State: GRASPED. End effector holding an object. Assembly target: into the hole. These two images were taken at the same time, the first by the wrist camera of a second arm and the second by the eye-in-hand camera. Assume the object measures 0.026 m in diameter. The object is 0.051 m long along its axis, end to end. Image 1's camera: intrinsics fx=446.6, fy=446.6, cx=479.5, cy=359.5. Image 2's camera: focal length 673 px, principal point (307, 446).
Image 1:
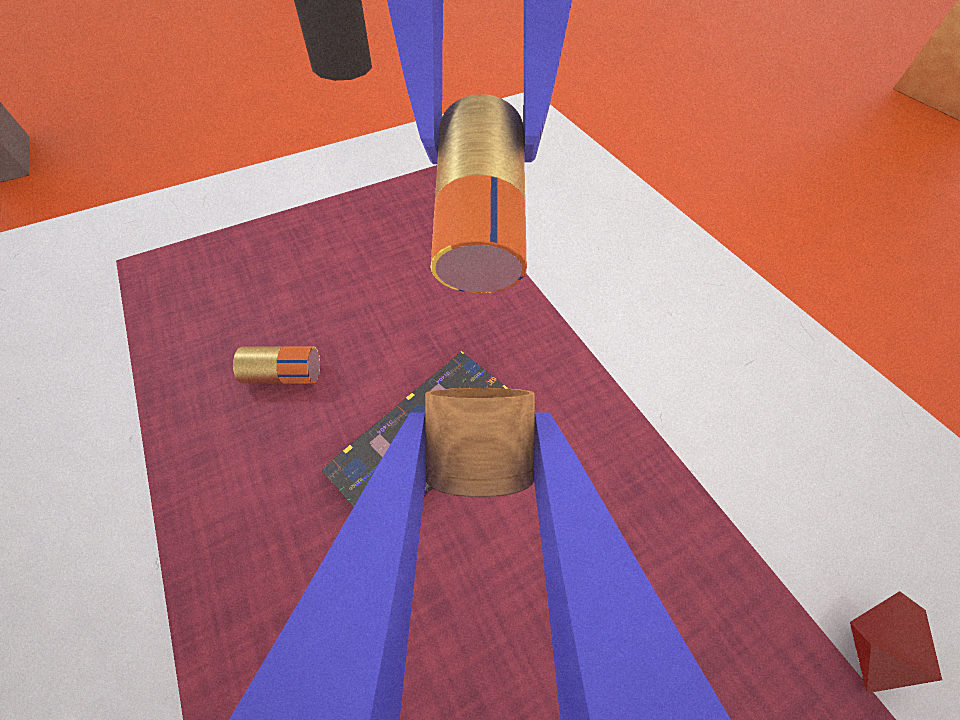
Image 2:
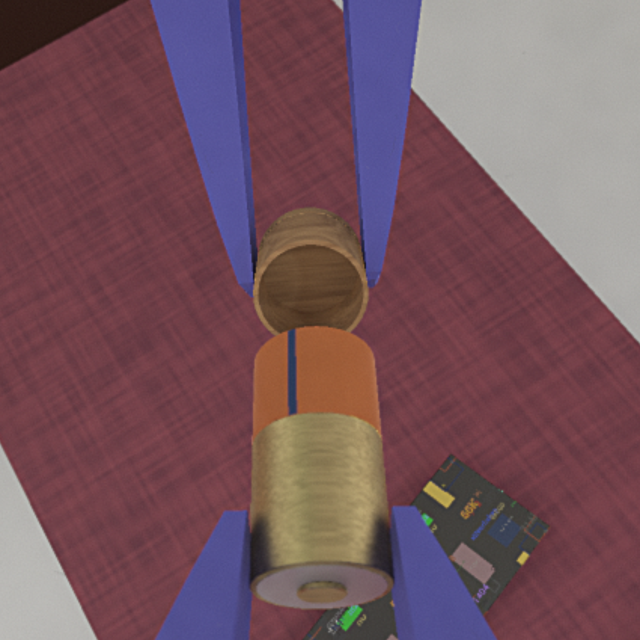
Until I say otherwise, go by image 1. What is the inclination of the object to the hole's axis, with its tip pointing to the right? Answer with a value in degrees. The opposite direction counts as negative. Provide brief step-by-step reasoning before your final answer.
Tip at (478, 270)
50 mm back along its center line: (481, 131)
If it were straight, that would be at (478, 83)
The difference has a component of 3.1 px to the right
At about 3.46 px/mm, that's 3.1 / 3.46 = 0.9 mm
Its rear end leans asin(0.9 / 50) = 1° that way, so its tip points to the left
So: -1
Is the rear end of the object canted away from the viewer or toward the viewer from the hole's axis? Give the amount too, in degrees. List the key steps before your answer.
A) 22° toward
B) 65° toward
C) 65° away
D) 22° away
If it were straight, the object would be seen about 100° from end-on
It's seen about 122° from end-on
Its rear end leans 122 - 100 = 22° away from the viewer, so its tip points toward the viewer
So: D
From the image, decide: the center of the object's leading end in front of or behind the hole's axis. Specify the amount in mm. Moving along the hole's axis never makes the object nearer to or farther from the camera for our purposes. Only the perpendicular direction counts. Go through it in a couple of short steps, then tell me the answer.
Image 1: tip at (478, 270), hole at (480, 392)
Image 2: tip at (314, 364), hole at (310, 296)
Let g be the gap along the axis, d the offset away from image 1's camera, and s the offset to the right in image 1
s ≈ -0.4 mm
In image 1 it looks 32.8 mm out along the axis: 1.0 g + 0.1 d = 32.8
In image 2 it looks 14.5 mm out along the axis: 0.42 g + 0.9 d + 0.06 s = 14.5
Solving: g = 32.7 mm, d = 0.9 mm
So: 0.9 mm behind
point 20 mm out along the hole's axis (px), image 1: (480, 318)
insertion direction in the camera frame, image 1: [0.00, 1.00, 0.02]
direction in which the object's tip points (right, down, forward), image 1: [-0.02, 0.94, -0.35]
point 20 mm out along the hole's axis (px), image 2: (311, 333)
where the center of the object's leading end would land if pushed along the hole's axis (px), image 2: (312, 298)
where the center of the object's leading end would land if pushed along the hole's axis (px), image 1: (478, 392)
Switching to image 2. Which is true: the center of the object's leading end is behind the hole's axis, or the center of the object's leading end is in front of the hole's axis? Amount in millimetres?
0.5 mm behind
